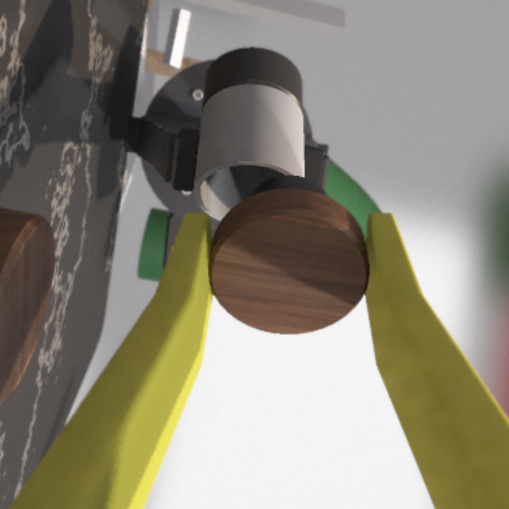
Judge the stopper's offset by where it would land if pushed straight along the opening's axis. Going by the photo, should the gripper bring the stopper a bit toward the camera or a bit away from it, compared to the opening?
A bit away from the camera, 2.0 mm.
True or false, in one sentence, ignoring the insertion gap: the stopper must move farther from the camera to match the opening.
True, it must move farther from the camera.
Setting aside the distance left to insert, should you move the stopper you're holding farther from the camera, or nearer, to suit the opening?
Farther
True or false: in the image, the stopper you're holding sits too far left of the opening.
False
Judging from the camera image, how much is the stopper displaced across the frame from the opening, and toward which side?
10.4 mm toward the right
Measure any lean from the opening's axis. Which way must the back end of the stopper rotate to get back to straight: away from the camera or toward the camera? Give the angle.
Away from the camera, 23°
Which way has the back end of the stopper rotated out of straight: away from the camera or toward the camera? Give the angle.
Toward the camera, 23°
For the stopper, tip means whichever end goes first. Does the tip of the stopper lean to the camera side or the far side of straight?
It leans to the far side, by 23°.
